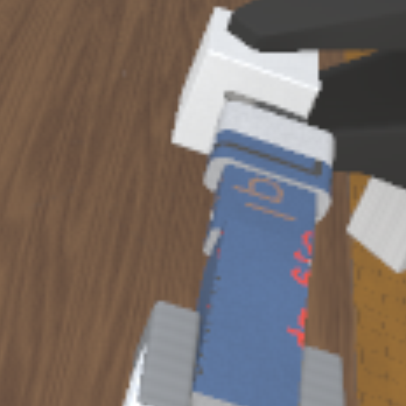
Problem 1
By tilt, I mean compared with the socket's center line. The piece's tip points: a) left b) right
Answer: b
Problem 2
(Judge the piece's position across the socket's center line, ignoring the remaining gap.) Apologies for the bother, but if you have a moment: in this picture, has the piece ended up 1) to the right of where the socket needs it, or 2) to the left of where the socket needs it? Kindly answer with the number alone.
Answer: 1
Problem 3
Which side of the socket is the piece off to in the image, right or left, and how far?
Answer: Right, 5 mm
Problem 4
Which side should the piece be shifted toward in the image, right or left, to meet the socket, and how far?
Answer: Left, 5 mm
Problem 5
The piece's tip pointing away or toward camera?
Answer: toward
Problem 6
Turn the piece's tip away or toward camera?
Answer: away
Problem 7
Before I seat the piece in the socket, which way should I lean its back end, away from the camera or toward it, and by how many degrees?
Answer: Toward the camera, by 7 degrees.
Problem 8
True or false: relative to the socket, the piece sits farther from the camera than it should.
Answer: False
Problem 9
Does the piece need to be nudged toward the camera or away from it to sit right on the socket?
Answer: Away from it
